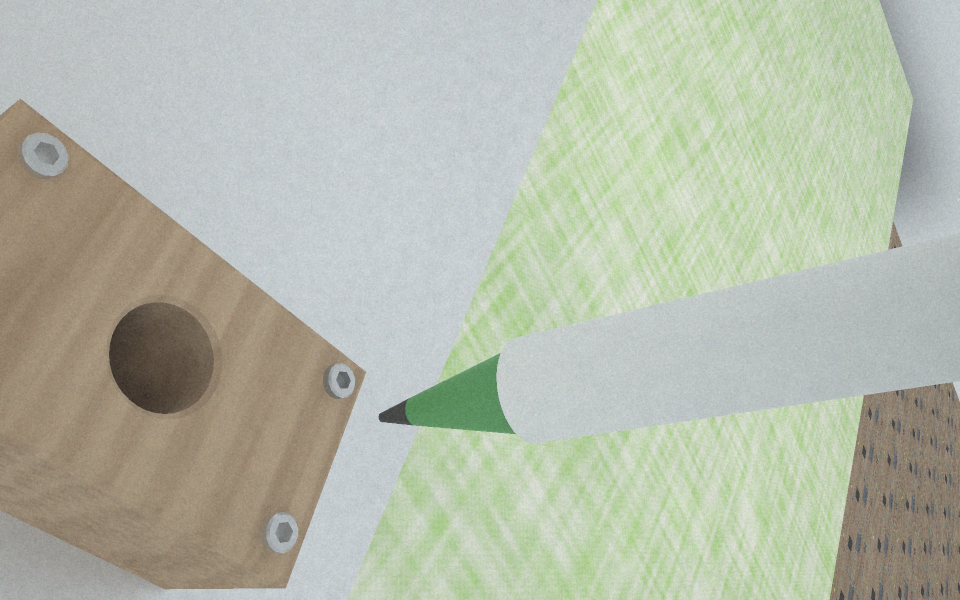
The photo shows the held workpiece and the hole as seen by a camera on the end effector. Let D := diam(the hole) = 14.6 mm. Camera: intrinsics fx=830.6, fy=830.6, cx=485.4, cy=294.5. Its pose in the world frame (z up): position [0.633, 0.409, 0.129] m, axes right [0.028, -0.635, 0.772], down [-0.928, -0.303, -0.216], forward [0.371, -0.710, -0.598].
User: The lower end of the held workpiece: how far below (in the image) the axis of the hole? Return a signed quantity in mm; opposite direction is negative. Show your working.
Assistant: Leading end at (381, 417), hole at (167, 356)
Gap along the axis ≈ 24.7 mm
Pushed straight in, it lands at (256, 440)
Its miss has a component of 102.8 px down in the image
Scale that way ≈ 7.54 px/mm
Offset = 102.8 / 7.54 = 13.6 mm
=> 13.6
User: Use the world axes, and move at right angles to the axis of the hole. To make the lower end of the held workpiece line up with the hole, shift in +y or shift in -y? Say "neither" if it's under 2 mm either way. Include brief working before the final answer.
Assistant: Move down in the image ≈ -13.6 mm, along [-0.91, -0.41, 0.00]
Move away from the camera ≈ -10.2 mm, along [0.41, -0.91, 0.00]
y: -13.6 × -0.41 + -10.2 × -0.91 = 14.9 mm
=> +y
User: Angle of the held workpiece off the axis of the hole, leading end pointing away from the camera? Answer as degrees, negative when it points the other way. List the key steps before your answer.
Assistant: If it were straight, the held workpiece would be seen about 44° from end-on
It's seen about 47° from end-on
Its tail end leans 47 - 44 = 3° away from the camera, so its leading end points toward the camera
=> -3
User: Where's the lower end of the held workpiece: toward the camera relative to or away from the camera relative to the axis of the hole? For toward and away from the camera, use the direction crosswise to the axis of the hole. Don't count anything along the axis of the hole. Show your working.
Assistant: Leading end at (381, 417), hole at (167, 356)
Gap along the axis ≈ 24.7 mm
Pushed straight in, it lands at (256, 440)
Its miss has a component of 67.7 px away from the camera
Scale that way ≈ 6.61 px/mm
Offset = 67.7 / 6.61 = 10.2 mm
=> away
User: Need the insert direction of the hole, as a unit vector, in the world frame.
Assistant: [0.00, 0.00, -1.00]
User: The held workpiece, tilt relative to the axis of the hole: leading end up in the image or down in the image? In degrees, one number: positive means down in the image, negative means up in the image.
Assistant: 0
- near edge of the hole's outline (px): (113, 366)
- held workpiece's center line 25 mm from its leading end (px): (559, 383)
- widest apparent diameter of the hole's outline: 113 px
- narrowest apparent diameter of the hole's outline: 102 px
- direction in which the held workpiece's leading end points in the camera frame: [-0.80, 0.22, 0.56]
